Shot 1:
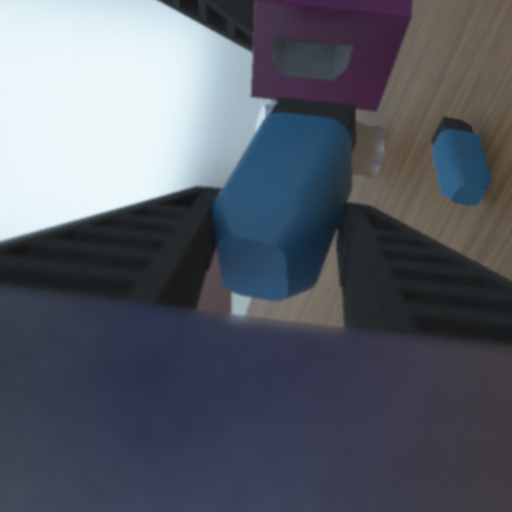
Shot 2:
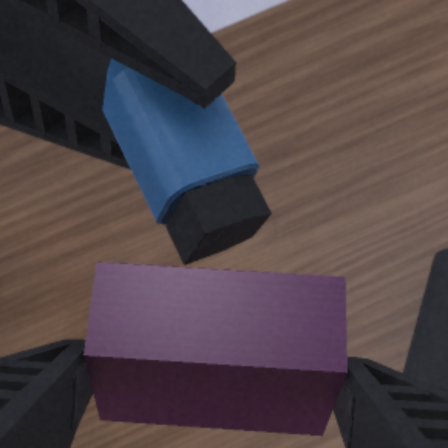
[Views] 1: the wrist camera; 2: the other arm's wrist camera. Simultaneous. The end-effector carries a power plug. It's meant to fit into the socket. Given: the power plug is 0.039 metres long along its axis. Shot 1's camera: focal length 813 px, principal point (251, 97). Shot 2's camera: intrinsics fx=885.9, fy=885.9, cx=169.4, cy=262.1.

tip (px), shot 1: (318, 131)
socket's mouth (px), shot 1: (309, 60)
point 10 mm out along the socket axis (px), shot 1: (305, 105)
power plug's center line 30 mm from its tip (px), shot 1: (271, 231)
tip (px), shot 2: (229, 238)
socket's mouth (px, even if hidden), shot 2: (217, 302)
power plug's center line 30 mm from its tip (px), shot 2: (158, 97)
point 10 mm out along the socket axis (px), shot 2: (220, 250)
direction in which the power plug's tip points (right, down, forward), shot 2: [0.42, 0.88, -0.24]
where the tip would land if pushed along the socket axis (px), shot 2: (225, 311)
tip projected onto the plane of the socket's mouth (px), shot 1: (324, 65)

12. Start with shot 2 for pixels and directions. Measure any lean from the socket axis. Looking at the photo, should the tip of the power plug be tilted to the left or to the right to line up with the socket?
To the left.

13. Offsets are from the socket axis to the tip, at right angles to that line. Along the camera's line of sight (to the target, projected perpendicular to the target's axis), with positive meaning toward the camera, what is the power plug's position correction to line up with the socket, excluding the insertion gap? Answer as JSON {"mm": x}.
{"mm": 3}

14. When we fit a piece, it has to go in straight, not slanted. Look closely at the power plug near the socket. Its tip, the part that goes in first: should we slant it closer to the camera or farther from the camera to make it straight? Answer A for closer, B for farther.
A

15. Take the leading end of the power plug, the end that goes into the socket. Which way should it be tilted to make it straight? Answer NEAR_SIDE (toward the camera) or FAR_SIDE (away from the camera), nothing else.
NEAR_SIDE

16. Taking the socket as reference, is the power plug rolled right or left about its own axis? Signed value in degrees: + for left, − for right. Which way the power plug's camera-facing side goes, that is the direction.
-13

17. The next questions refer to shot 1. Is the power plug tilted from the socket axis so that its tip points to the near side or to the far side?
far side
